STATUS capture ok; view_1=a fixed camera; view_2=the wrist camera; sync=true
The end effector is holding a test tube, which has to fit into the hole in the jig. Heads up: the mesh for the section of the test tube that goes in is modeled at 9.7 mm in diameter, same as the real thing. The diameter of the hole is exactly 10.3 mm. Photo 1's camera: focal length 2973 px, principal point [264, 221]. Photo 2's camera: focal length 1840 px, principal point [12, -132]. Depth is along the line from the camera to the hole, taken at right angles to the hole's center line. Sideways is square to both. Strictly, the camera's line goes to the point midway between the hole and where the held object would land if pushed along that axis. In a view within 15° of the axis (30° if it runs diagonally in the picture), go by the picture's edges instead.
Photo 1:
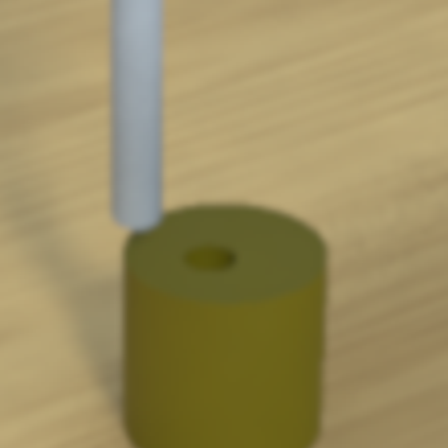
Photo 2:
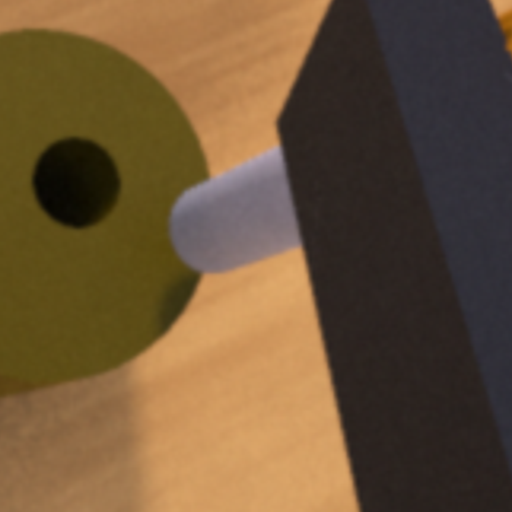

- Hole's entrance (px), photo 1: [210, 258]
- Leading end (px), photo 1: [136, 218]
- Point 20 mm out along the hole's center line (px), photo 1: [211, 164]
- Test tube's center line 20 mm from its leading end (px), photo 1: [136, 123]
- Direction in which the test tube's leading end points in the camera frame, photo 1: [-0.02, 0.88, 0.48]
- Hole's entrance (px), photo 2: [76, 182]
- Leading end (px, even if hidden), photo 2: [209, 230]
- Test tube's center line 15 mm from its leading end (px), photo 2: [255, 210]
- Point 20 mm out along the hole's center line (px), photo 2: [125, 151]
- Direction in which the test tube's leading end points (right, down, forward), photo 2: [-0.22, 0.32, 0.92]
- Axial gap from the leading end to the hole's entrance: 0.67 cm
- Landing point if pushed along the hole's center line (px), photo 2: [190, 238]
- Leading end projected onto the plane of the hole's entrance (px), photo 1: [136, 249]
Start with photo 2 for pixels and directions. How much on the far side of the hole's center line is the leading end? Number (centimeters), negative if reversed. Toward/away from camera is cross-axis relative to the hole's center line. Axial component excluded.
+0.91
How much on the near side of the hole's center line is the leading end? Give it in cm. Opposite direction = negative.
-0.91
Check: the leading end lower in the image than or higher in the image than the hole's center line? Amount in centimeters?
Lower, 1.13 cm
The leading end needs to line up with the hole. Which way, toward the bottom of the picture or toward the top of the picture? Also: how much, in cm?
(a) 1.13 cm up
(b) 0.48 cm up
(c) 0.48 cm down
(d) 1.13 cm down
a
